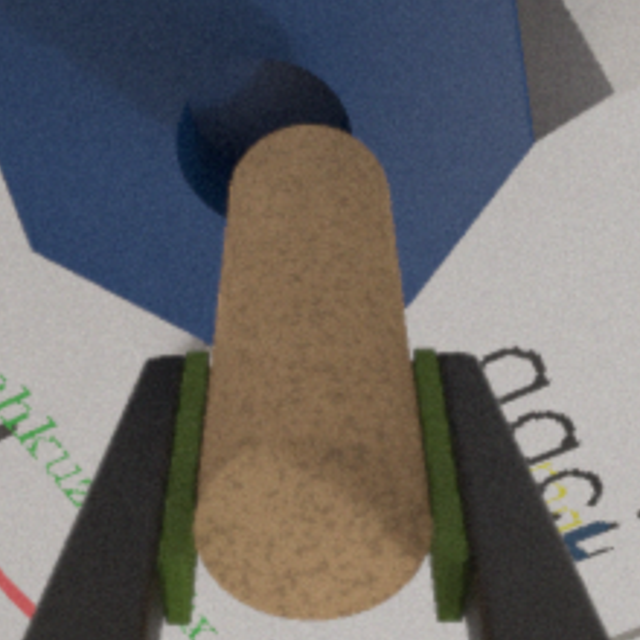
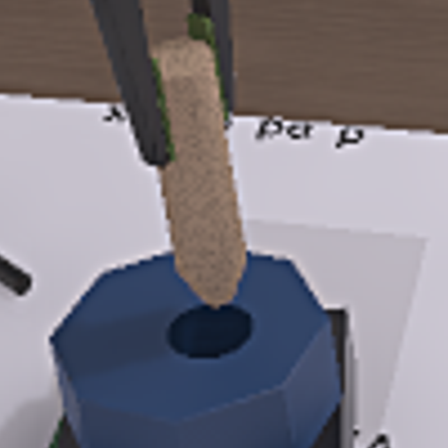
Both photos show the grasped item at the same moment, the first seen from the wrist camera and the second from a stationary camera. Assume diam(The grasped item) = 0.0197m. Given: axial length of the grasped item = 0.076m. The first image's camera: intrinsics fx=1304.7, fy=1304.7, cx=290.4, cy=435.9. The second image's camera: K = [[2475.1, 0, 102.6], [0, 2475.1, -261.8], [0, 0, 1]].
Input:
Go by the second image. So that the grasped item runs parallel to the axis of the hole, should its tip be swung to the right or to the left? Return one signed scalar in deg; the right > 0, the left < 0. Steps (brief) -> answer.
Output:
Tip at [217, 295]
50 mm back along its center line: [190, 142]
If it were straight, that would be at [190, 142]
The difference has a component of 0.0 px to the right
At about 3.77 px/mm, that's 0.0 / 3.77 = 0.0 mm
Its rear end leans asin(0.0 / 50) = 0° that way
Answer: 0
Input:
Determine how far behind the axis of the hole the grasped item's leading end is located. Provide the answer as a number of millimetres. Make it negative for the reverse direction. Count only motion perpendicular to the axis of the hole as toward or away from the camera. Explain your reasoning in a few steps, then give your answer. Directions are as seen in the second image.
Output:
The second image: tip at [217, 295], hole at [210, 330]
The first image: tip at [308, 162], hole at [264, 146]
Let g be the gap along the axis, d the offset away from the second image's camera, and s the offset to the right in the second image
s ≈ 3.8 mm
In the second image it looks 8.7 mm out along the axis: 0.8 g + 0.6 d = 8.7
In the first image it looks 1.7 mm out along the axis: 0.39 g - 0.71 d + 0.59 s = 1.7
Solving: g = 7.3 mm, d = 4.8 mm
Answer: 4.8
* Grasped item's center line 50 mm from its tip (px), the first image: [311, 365]
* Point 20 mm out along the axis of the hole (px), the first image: [260, 210]
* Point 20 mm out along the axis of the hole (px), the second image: [199, 270]
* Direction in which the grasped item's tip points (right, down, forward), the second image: [0.17, 0.90, 0.40]
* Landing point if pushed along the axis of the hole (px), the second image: [221, 317]
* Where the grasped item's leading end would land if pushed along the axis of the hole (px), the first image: [308, 140]
